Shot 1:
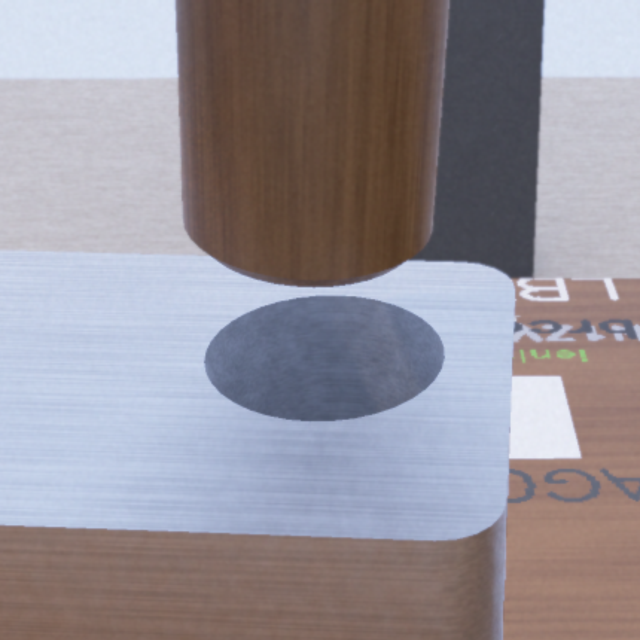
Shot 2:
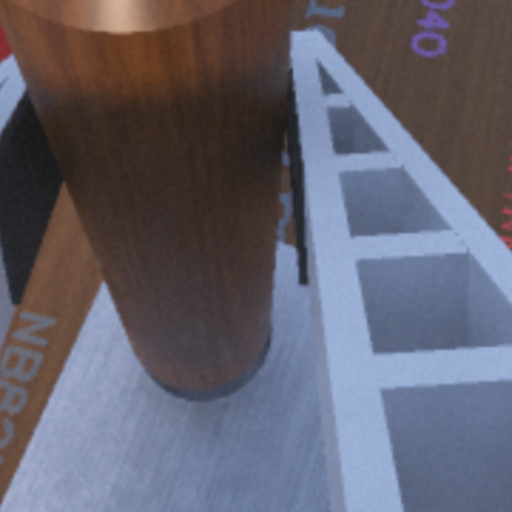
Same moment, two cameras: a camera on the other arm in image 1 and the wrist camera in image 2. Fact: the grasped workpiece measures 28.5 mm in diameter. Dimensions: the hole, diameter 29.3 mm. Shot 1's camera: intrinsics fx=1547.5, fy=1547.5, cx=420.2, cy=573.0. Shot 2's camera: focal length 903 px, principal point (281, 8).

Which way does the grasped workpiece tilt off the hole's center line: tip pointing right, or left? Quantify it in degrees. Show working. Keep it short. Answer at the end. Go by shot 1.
Tip at (308, 235)
20 mm back along its center line: (311, 65)
If it were straight, that would be at (298, 65)
The difference has a component of 13.4 px right
At about 9.37 px/mm, that's 13.4 / 9.37 = 1.4 mm
Its rear end leans asin(1.4 / 20) = 4° that way, so its tip points left
Final answer: left, 4°
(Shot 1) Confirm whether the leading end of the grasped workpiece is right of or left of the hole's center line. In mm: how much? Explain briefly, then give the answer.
Tip at (308, 235), hole at (324, 354)
Gap along the axis ≈ 16.2 mm
Pushed straight in, it lands at (315, 357)
Its miss has a component of 9.8 px left
Scale that way ≈ 8.22 px/mm
Offset = 9.8 / 8.22 = 1.2 mm
Final answer: left, 1.2 mm
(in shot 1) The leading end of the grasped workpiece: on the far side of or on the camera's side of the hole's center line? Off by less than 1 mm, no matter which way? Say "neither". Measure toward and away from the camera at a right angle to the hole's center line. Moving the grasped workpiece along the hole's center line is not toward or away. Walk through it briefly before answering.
Shot 1: tip at (308, 235), hole at (324, 354)
Shot 2: tip at (199, 316), hole at (203, 327)
Let g be the gap along the axis, d the offset away from shot 1's camera, and s the offset to the right in shot 1
s ≈ -1.2 mm
In shot 1 it looks 13.6 mm out along the axis: 0.86 g + 0.52 d = 13.6
In shot 2 it looks -0.2 mm across the axis (right is positive): -0.86 d + 0.5 s = -0.2
Solving: g = 16.1 mm, d = -0.5 mm
Final answer: neither
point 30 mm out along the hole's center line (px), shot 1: (312, 118)
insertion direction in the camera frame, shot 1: [0.01, 0.77, 0.63]
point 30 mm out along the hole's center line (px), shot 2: (194, 293)
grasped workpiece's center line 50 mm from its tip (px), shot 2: (185, 220)
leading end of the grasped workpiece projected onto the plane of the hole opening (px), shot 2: (204, 333)
